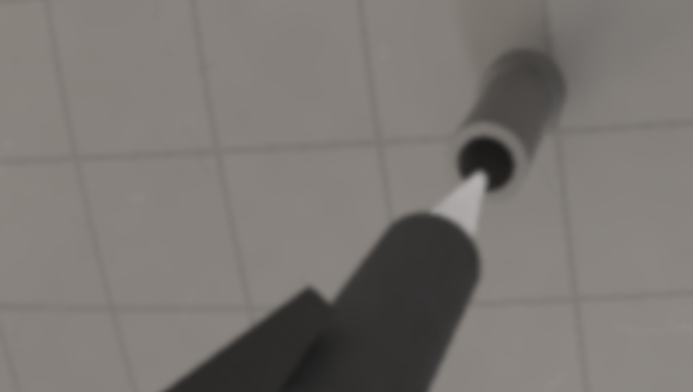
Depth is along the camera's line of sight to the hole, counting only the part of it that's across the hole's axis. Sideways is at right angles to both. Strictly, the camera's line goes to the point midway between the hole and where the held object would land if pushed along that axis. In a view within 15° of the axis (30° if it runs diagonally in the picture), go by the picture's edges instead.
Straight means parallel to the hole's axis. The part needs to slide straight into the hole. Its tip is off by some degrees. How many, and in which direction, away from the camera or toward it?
2 degrees, away from the camera.
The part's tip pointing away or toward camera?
away
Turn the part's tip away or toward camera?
toward
